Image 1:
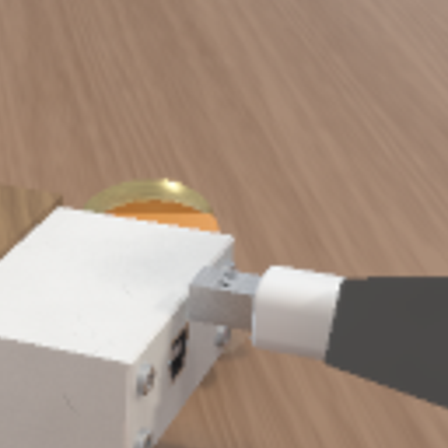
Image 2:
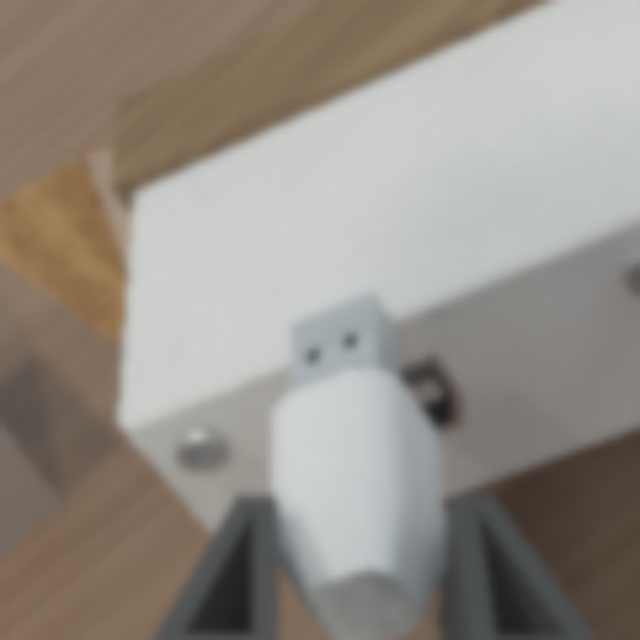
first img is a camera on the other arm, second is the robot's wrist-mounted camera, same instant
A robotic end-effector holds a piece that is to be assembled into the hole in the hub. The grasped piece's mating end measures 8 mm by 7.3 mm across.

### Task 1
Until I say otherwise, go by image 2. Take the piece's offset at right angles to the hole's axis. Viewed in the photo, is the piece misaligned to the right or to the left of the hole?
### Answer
Left

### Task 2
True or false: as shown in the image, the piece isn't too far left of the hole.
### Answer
False

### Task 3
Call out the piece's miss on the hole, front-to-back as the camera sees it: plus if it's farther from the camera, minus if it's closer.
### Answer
-11 mm

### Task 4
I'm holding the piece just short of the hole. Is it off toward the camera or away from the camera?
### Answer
It's off toward the camera.
